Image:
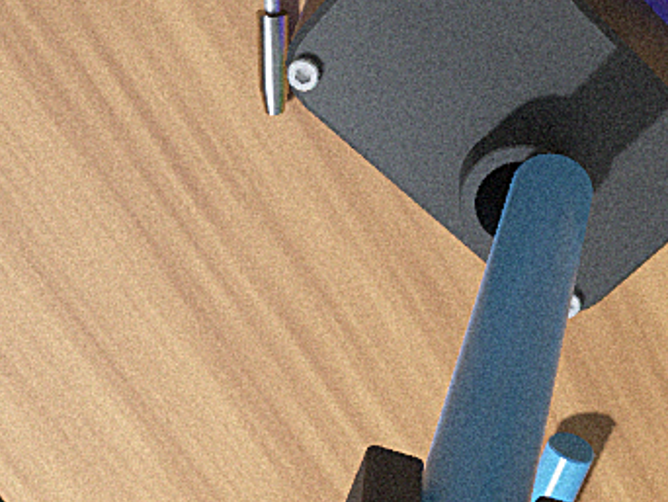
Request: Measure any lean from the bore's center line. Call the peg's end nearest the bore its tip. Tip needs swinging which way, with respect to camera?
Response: Away from the camera.

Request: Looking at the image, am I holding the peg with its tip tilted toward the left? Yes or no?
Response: No

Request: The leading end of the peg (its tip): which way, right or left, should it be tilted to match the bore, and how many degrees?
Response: Left, 11°

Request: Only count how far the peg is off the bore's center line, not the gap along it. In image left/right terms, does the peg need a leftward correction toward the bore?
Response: Yes

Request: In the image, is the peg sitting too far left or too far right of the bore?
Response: Right

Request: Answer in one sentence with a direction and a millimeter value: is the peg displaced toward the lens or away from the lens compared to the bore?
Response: It is displaced 2.8 mm toward the lens.
